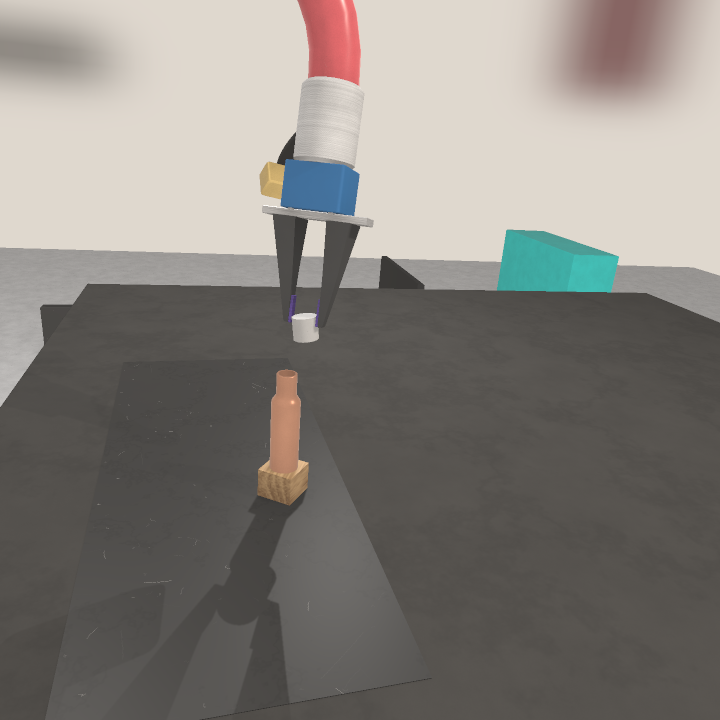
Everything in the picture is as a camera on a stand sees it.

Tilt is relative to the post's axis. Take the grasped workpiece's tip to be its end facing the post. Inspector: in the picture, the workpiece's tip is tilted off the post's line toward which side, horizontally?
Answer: Right

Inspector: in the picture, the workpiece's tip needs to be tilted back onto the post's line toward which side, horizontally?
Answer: Left

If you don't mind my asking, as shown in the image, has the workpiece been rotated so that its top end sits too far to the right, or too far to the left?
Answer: Its top end sits 7.1° too far to the left.

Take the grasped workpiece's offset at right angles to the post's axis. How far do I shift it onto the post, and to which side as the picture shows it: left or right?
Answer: 14.4 mm to the left

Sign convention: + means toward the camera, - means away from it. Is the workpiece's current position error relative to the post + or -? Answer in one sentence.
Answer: The error is -.

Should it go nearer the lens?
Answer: Yes
